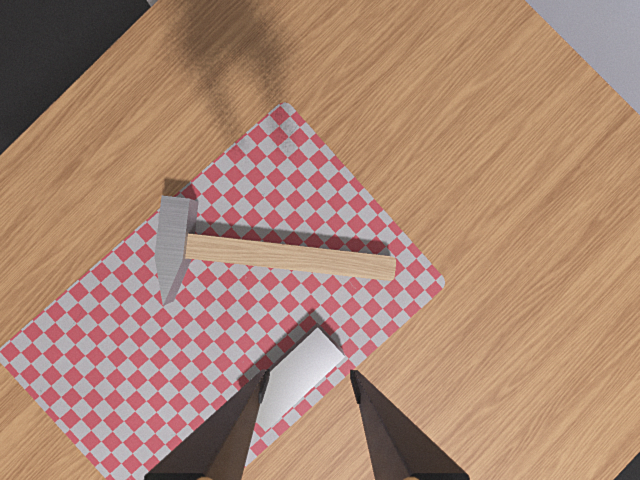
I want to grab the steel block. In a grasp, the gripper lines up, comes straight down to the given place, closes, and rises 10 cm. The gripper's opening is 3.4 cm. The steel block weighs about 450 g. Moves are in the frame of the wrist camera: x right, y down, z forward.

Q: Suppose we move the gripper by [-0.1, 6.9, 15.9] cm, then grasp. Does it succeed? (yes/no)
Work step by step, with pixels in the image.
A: Open fingertips: [293, 384] and [332, 384]
Their height above the table: 0.8 cm
Way in: a finger hits the steel block at [292, 391].
Answer: no

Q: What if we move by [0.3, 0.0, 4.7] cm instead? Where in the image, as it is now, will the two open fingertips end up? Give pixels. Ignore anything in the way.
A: [287, 341] and [348, 342]

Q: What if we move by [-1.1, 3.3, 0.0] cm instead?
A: [244, 450] and [324, 450]

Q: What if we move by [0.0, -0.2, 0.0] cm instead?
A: [269, 368] and [349, 368]

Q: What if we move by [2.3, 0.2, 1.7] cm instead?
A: [324, 364] and [396, 365]

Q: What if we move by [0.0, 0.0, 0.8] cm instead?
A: [272, 367] and [348, 367]

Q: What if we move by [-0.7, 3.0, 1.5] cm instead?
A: [259, 425] and [332, 426]

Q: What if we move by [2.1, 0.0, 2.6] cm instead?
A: [319, 353] and [387, 354]
